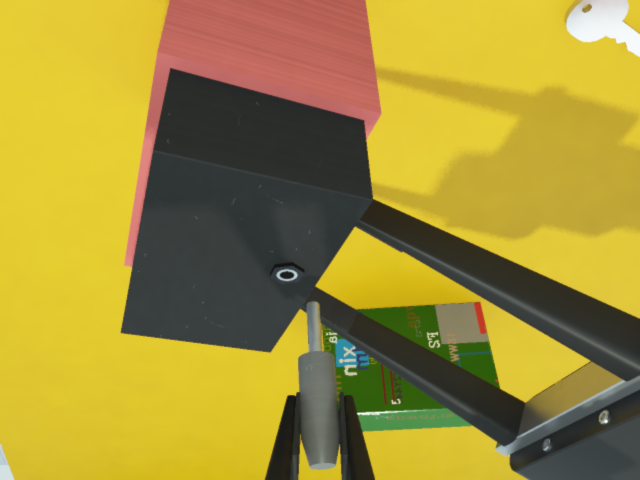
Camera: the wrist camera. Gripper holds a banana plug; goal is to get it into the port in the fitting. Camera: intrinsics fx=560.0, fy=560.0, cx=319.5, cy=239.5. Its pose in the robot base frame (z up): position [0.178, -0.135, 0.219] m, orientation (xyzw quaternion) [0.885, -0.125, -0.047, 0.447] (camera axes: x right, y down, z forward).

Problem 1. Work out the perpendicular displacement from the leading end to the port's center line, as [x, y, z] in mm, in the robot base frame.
[-6.3, 6.1, 0.0]

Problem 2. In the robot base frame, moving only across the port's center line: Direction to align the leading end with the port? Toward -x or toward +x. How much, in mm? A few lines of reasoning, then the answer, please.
Move to the right ≈ -7.7 mm, along [0.96, -0.29, 0.00]
Move further from the camera ≈ -4.0 mm, along [-0.29, -0.96, 0.00]
x: -7.7 × 0.96 + -4.0 × -0.29 = -6.2 mm
Answer: -x, 6.2 mm

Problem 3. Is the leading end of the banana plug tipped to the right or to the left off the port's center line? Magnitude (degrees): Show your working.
Leading end at (312, 303)
30 mm back along its center line: (318, 399)
If it were straight, that would be at (314, 398)
The difference has a component of 3.8 px to the right
At about 3.66 px/mm, that's 3.8 / 3.66 = 1.0 mm
Its back end leans asin(1.0 / 30) = 2° that way, so its leading end points to the left
Answer: left, 2 deg

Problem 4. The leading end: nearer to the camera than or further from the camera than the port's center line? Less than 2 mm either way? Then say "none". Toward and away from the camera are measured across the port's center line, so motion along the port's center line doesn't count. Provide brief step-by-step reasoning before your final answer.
Leading end at (312, 303), port at (287, 275)
Gap along the axis ≈ 7.6 mm
Pushed straight in, it lands at (312, 281)
Its miss has a component of 7.0 px further from the camera
Scale that way ≈ 1.75 px/mm
Offset = 7.0 / 1.75 = 4.0 mm
Answer: further

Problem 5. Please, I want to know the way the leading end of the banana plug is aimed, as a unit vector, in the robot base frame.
[-0.03, 0.03, -1.00]

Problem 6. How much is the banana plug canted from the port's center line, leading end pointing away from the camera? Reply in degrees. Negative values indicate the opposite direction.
-1

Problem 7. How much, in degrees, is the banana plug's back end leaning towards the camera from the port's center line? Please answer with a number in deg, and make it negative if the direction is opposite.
-1
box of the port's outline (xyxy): [279, 271, 294, 279]
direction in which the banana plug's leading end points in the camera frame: [-0.06, -0.82, 0.57]
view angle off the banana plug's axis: 61 deg
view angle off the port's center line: 57 deg
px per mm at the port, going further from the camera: 1.8
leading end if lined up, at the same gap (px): (286, 296)
